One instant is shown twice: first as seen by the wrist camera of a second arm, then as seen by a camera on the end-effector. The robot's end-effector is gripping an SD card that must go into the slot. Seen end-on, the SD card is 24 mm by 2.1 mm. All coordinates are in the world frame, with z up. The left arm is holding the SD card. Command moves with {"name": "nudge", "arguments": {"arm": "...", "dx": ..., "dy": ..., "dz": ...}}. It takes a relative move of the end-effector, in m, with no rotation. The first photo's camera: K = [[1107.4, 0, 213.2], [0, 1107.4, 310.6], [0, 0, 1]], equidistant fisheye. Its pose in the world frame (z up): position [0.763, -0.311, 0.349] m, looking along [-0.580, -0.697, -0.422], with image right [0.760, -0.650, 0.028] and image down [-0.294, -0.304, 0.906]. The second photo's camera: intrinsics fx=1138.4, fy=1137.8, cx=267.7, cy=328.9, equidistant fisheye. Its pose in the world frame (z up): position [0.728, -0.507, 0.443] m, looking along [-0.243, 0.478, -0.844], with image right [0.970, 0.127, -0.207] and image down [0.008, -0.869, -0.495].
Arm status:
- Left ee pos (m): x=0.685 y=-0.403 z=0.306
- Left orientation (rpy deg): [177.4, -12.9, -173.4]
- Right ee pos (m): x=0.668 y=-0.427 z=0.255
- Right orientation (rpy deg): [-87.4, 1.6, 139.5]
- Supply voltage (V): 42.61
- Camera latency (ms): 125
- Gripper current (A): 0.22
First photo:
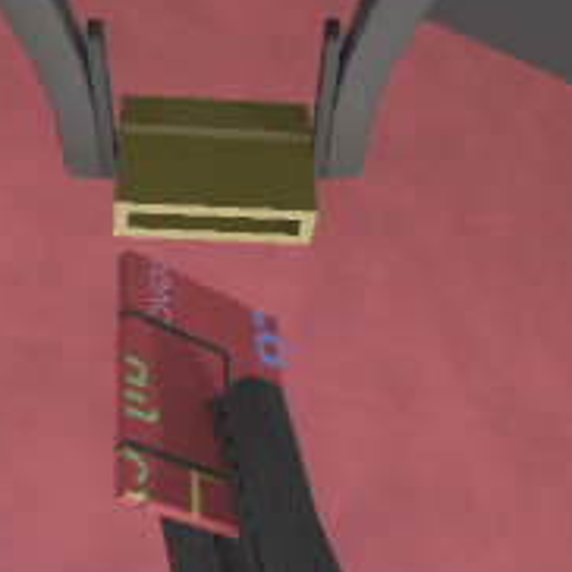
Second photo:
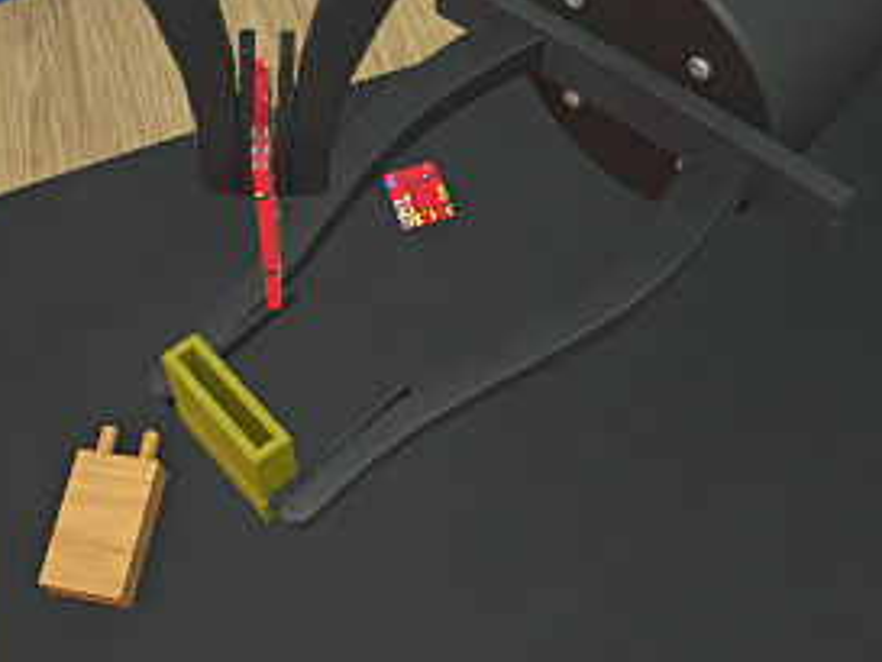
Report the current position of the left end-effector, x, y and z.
x=0.685 y=-0.403 z=0.306
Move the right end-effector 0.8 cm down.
{"name": "nudge", "arguments": {"arm": "right", "dx": 0.000, "dy": 0.000, "dz": -0.008}}
